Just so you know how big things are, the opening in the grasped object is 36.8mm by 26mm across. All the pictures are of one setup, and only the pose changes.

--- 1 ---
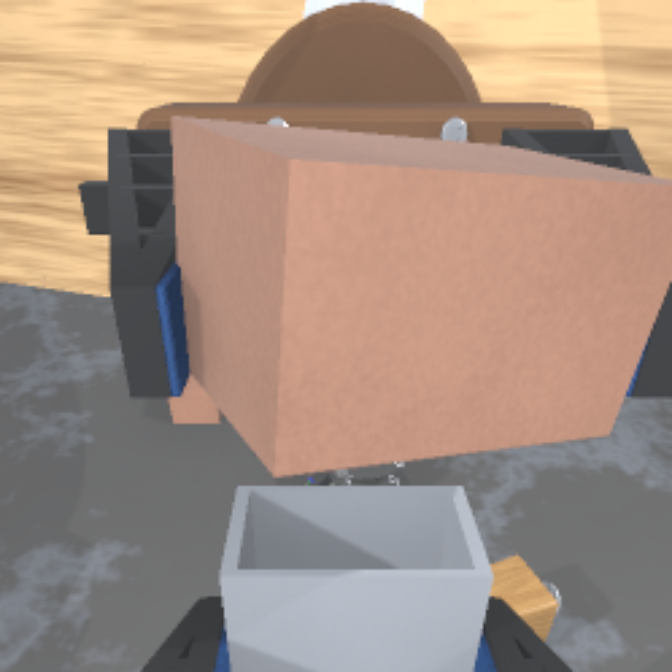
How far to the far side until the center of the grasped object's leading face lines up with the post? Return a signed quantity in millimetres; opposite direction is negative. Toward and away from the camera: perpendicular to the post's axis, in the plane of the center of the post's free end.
4.8
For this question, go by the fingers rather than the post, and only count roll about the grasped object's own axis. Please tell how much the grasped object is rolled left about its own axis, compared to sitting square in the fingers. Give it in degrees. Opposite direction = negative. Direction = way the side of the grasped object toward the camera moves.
-24.7
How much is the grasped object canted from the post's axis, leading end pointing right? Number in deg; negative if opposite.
-5.3
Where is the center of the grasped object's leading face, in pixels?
(388, 400)
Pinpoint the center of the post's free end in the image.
(352, 526)

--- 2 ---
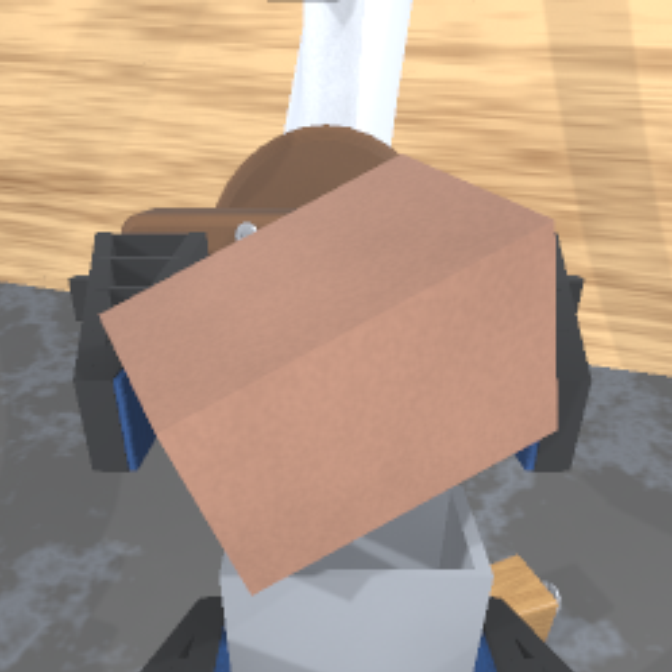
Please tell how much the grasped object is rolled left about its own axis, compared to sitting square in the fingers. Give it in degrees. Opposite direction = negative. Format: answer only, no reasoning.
-23.5
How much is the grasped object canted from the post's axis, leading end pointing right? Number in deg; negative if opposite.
16.1
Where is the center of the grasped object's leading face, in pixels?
(352, 452)
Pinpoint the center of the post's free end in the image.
(352, 526)

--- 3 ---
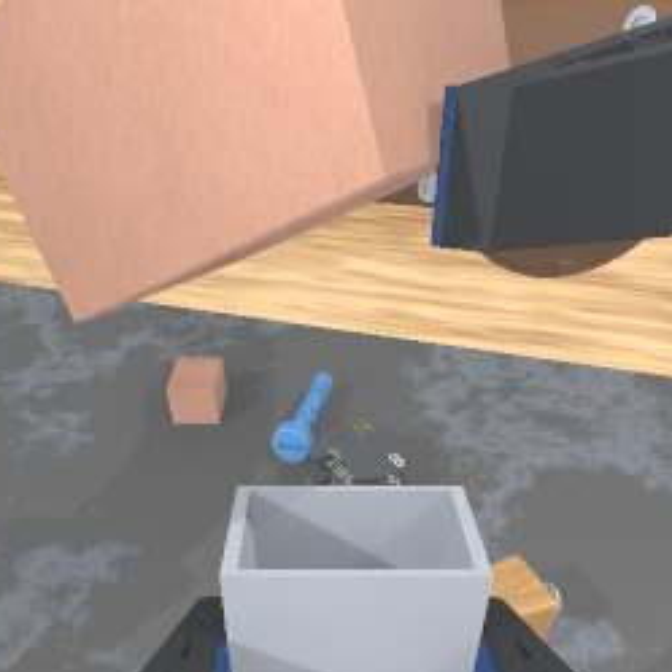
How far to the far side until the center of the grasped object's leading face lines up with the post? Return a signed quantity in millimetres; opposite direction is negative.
0.3
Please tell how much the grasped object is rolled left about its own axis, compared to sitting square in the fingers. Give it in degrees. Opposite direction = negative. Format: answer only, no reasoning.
-0.5
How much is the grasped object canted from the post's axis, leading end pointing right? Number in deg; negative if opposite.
19.7
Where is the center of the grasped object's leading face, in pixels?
(287, 234)
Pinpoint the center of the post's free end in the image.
(352, 526)

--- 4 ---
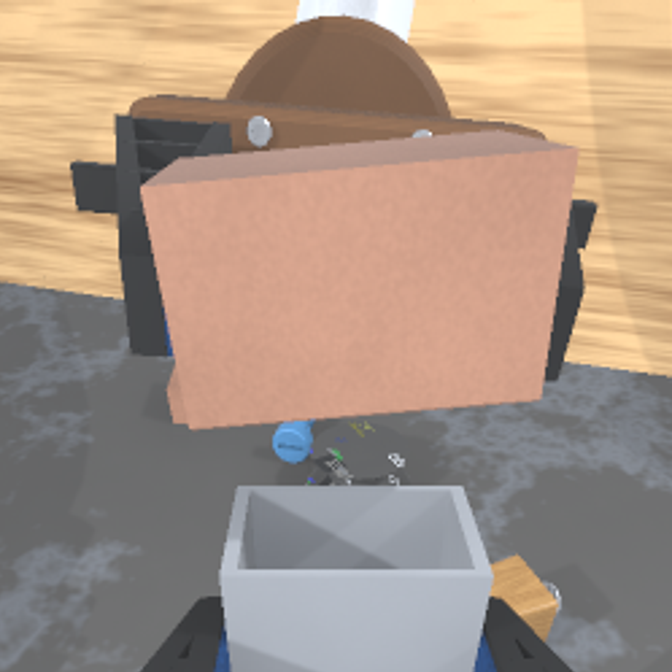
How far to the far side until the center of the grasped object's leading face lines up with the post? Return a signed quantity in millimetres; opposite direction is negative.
-7.8
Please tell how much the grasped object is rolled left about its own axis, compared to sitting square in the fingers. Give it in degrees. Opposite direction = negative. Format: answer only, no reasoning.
-2.5
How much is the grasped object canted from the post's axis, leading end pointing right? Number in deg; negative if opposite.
3.9
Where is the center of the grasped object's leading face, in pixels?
(353, 373)
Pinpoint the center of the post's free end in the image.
(352, 526)

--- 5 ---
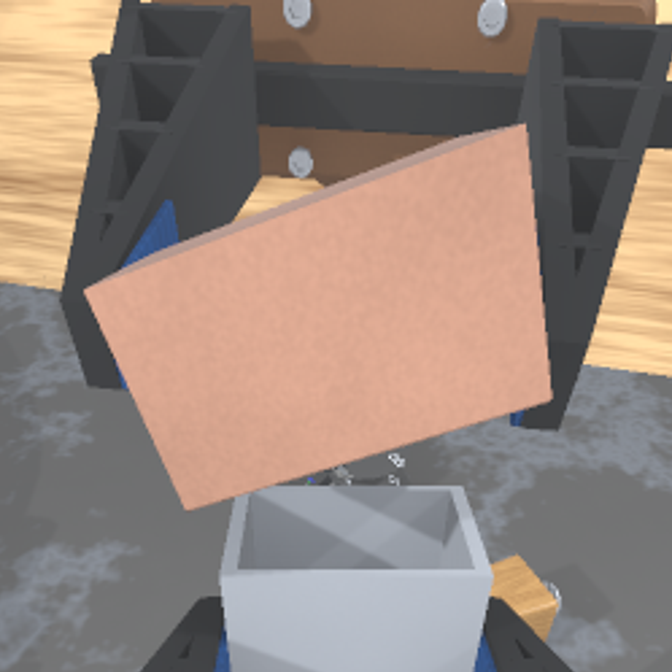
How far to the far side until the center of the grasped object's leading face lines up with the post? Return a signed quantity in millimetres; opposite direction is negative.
0.4
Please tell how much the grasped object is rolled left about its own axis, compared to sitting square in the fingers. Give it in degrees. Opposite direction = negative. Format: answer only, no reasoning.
-9.4
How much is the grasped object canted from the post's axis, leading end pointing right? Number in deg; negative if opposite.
17.5
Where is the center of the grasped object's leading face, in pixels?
(353, 417)
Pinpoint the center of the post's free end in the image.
(352, 526)

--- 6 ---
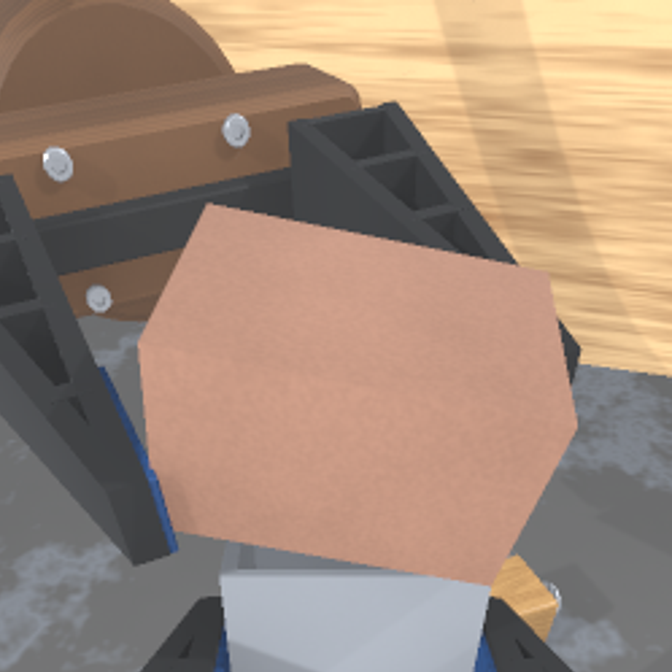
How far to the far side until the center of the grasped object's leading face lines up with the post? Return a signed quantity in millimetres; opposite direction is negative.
1.3
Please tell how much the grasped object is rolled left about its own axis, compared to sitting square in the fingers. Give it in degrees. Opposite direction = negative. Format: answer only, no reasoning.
30.8
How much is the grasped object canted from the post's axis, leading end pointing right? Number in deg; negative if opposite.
-8.4
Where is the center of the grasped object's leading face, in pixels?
(336, 477)
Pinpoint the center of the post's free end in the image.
(352, 526)

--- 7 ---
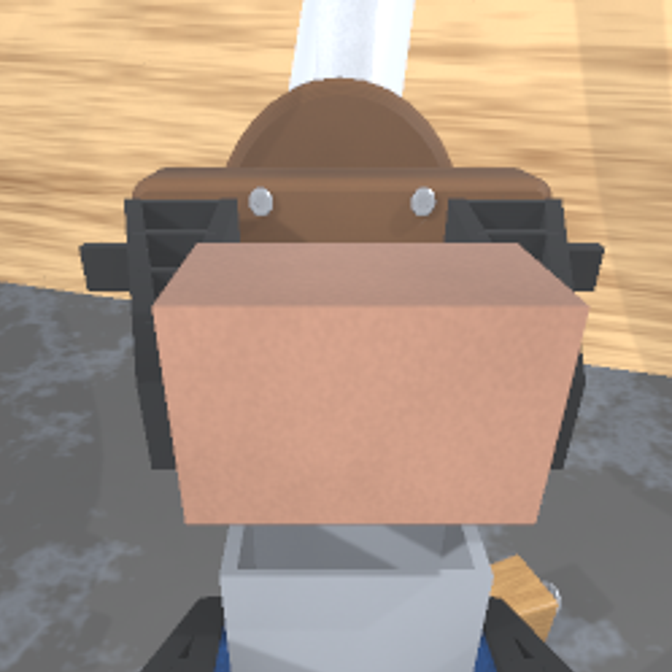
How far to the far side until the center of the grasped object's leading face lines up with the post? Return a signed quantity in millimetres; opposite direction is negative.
0.0
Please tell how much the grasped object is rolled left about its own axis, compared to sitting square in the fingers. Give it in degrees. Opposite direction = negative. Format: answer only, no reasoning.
0.0
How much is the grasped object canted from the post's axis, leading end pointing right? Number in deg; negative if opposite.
0.0
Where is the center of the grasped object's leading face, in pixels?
(355, 467)
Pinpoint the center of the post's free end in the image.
(352, 526)

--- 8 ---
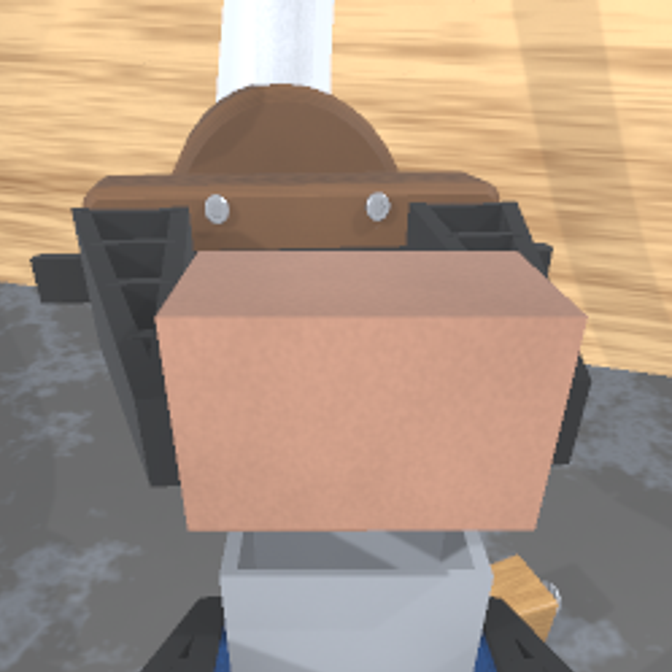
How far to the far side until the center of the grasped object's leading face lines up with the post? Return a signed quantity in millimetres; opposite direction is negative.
-0.2
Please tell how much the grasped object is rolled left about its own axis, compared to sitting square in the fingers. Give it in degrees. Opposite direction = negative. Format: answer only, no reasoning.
6.7
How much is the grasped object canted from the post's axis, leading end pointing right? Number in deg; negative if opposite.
0.1
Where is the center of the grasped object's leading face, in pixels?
(355, 473)
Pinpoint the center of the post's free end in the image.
(352, 526)
